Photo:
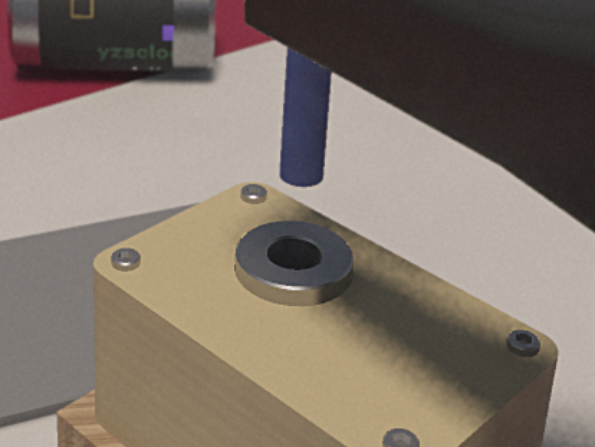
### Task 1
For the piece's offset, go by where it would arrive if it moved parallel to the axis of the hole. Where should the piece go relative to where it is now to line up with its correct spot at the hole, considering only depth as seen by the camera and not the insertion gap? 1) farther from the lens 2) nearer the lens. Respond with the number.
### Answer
1
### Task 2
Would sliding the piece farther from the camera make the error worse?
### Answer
No
